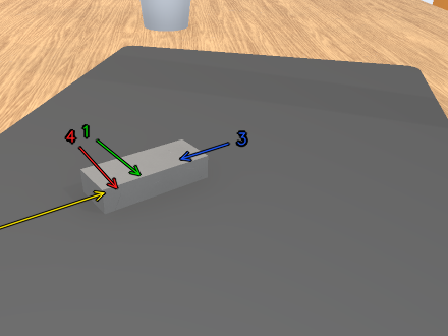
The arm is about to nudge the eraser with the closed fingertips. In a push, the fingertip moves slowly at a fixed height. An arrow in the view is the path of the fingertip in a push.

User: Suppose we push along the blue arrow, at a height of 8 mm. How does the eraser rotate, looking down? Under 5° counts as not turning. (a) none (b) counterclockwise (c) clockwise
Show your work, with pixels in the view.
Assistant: The push goes from (228, 143) to (181, 158).
In the view, it goes mostly left.
The center of mass is at (146, 173).
The push's line passes through the center of mass.
Pushing left, through the center of mass, slides it with almost no turn.
Answer: a
